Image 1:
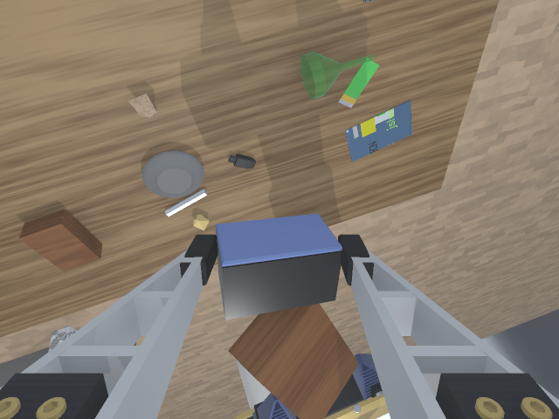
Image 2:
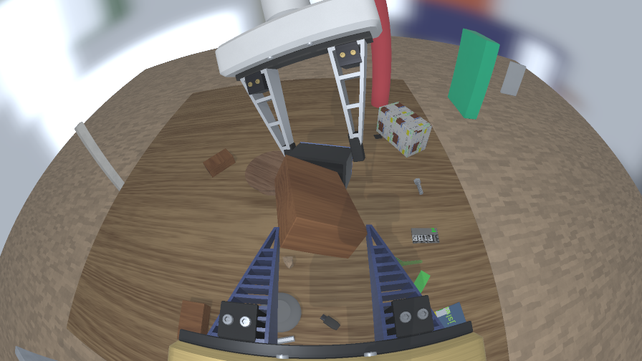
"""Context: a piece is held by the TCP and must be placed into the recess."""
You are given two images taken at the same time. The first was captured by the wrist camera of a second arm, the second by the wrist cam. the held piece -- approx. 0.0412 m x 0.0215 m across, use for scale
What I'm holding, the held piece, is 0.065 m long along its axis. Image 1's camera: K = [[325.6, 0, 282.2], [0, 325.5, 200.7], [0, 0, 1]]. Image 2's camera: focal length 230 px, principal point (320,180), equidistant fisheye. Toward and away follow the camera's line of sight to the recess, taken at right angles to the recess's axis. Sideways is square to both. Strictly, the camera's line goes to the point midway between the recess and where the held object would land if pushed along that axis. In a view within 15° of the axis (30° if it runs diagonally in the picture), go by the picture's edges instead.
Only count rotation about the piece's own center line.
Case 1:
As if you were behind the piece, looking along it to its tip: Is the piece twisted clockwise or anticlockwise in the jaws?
clockwise
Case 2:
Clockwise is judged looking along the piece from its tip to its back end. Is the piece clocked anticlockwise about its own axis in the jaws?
yes
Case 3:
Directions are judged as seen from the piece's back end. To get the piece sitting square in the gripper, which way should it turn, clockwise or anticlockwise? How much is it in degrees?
anticlockwise, 28°
